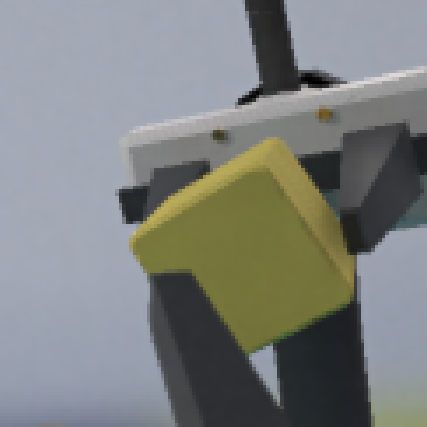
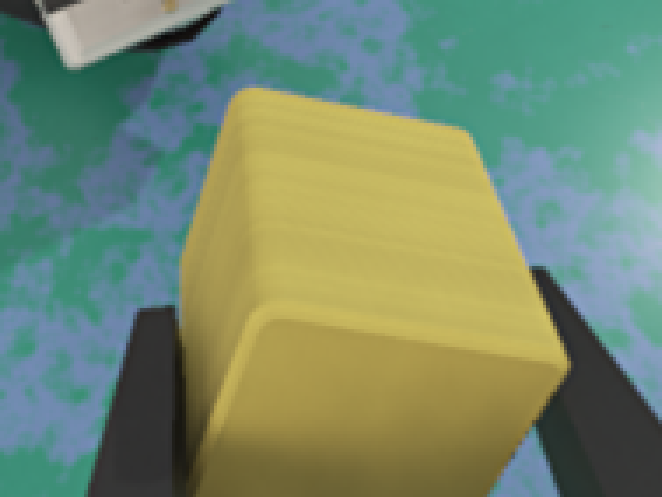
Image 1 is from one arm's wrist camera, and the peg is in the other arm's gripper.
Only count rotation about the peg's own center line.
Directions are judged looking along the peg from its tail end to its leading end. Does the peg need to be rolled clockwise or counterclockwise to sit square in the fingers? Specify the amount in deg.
21.0° counterclockwise

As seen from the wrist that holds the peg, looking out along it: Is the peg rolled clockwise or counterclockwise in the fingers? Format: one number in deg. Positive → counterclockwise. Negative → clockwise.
-21.0

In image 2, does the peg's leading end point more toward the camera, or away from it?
away

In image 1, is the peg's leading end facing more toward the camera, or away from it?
toward
